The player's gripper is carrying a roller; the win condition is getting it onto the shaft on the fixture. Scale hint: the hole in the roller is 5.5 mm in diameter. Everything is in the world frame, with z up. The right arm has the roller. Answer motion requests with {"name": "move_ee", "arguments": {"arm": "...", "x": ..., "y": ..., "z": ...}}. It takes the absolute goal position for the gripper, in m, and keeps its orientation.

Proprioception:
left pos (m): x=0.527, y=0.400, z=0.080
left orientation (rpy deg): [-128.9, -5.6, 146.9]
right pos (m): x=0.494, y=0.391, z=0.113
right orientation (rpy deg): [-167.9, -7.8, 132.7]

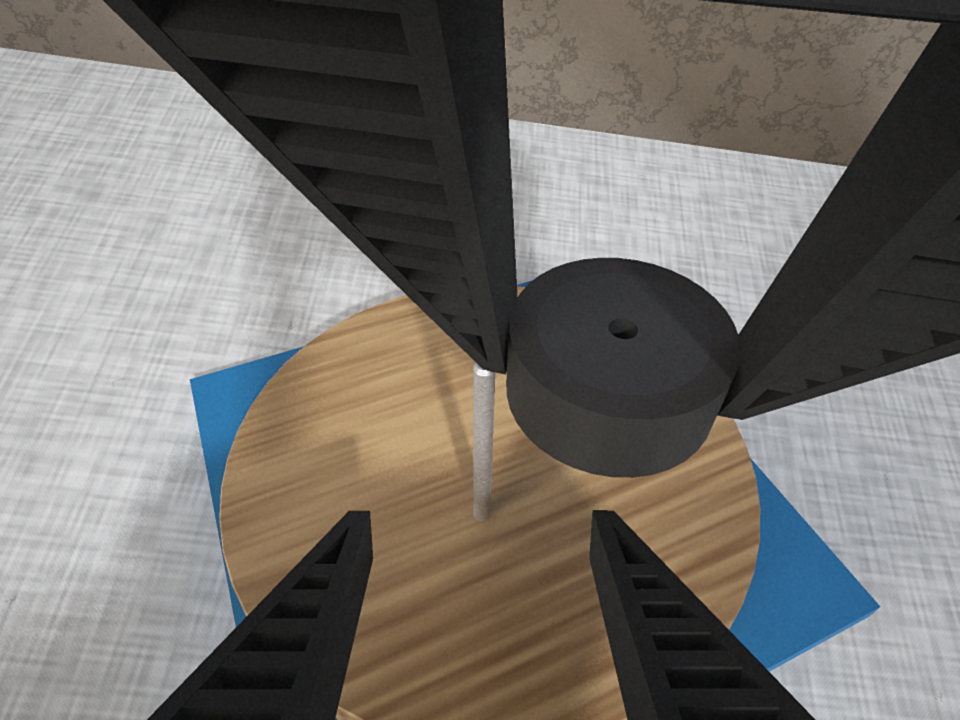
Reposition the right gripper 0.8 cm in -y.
{"name": "move_ee", "arguments": {"arm": "right", "x": 0.494, "y": 0.383, "z": 0.113}}
